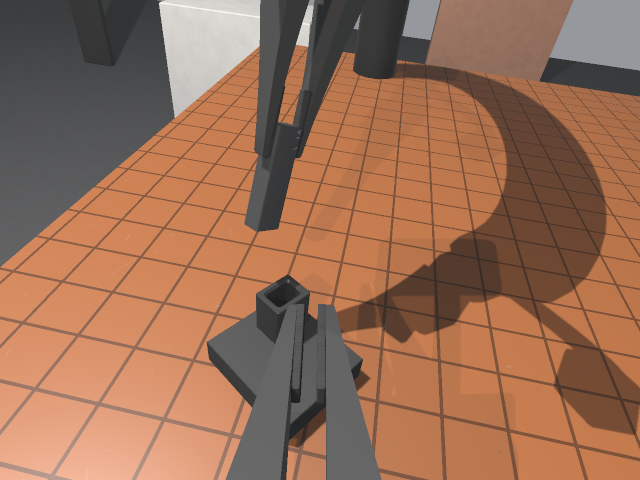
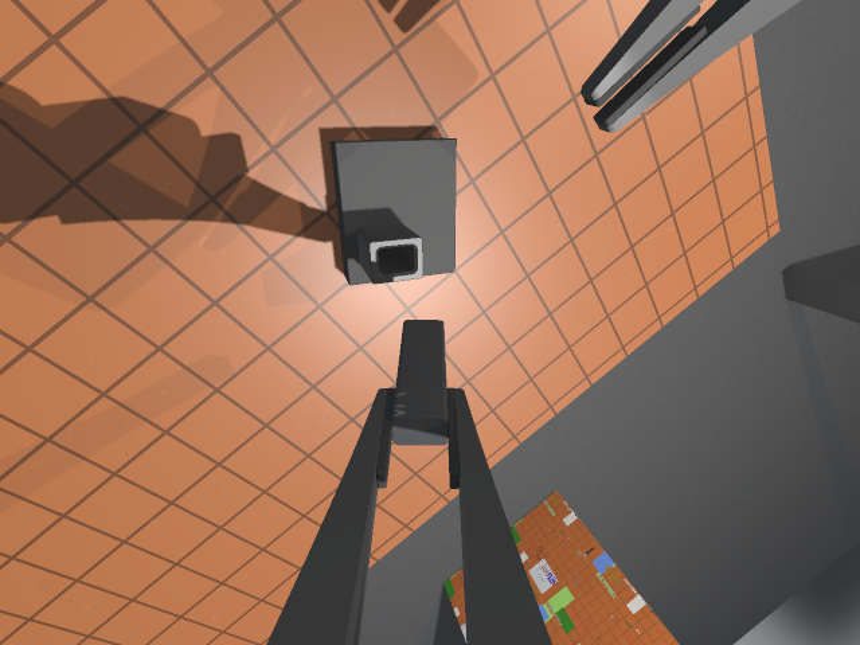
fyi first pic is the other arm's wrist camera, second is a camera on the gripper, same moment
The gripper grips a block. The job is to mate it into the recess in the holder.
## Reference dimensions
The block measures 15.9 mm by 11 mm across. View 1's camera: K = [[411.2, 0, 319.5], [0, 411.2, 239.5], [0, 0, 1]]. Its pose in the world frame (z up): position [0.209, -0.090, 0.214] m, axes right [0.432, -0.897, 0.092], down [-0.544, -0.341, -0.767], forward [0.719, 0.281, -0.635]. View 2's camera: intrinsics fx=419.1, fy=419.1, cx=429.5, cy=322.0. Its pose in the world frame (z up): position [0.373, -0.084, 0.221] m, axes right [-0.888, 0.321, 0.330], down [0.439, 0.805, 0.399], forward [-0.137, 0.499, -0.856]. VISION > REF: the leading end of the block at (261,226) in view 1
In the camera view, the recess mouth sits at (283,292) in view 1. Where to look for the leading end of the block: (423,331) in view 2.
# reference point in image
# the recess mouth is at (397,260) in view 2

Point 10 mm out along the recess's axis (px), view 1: (284,280)

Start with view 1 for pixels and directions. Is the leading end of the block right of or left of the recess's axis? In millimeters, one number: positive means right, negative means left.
-12.6

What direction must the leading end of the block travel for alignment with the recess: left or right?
Right

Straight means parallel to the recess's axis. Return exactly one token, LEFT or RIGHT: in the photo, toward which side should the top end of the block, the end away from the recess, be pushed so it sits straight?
LEFT

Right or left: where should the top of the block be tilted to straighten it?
left
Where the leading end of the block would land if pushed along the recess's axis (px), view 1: (261,274)
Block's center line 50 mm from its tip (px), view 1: (282,131)
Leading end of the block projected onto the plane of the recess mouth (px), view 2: (399,300)
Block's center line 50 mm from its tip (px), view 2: (420,423)

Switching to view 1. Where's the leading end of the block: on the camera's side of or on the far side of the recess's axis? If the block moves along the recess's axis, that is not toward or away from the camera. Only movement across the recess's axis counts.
Far side

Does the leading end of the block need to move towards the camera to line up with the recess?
Yes
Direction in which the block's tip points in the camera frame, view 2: [0.01, -0.51, 0.86]
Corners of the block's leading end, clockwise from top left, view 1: (242,223), (265,221), (279,229), (256,232)
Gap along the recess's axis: 35.2 mm
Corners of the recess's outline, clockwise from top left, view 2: (378,249), (414,246), (415,271), (379,275)

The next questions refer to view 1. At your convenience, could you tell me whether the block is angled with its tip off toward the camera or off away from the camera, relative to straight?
Toward

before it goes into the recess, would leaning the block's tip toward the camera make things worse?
yes
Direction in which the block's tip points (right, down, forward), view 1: [-0.25, 0.90, 0.35]
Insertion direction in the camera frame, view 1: [-0.09, 0.77, 0.64]

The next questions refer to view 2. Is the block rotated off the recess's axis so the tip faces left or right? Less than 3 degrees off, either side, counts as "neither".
Right

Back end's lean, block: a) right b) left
b
